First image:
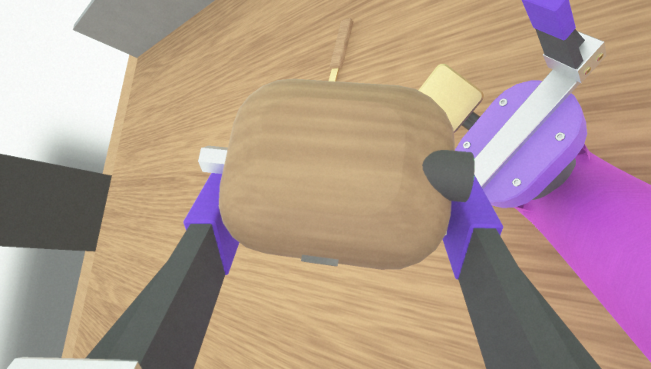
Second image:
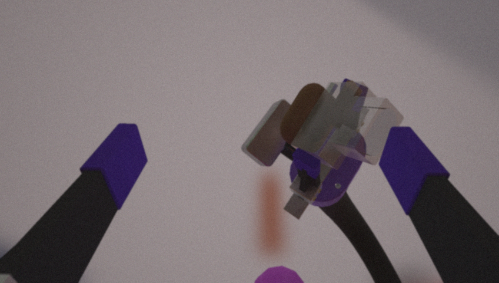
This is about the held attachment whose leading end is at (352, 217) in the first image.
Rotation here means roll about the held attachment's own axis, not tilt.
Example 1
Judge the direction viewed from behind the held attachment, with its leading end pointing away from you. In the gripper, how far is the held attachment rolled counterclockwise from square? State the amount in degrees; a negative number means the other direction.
-7
